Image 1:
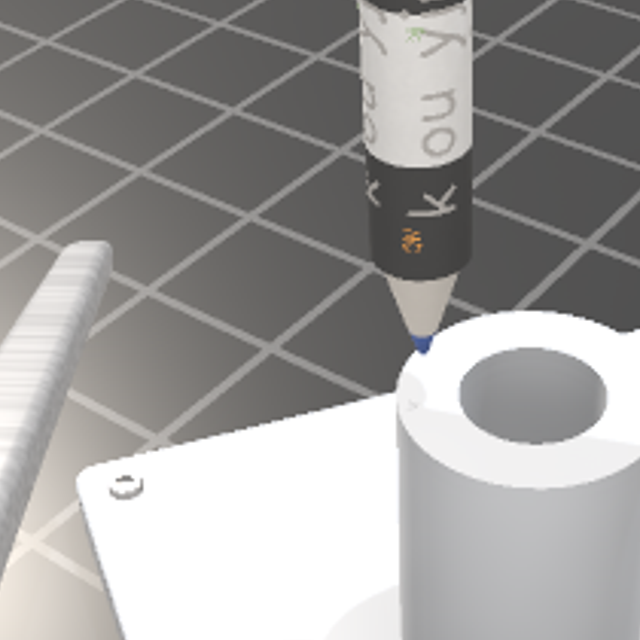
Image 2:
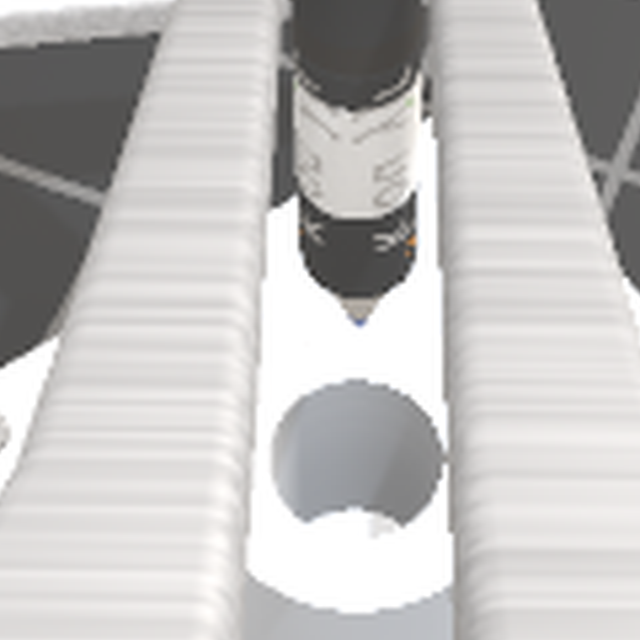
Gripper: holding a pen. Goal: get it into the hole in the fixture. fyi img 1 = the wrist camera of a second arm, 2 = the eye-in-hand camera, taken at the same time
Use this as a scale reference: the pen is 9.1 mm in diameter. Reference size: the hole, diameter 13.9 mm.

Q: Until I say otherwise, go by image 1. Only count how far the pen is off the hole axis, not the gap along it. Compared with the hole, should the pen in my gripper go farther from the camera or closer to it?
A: It should go closer to the camera.
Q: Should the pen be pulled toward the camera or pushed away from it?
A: pulled
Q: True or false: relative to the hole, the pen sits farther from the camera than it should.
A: True
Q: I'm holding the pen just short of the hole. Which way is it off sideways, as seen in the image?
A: Left.
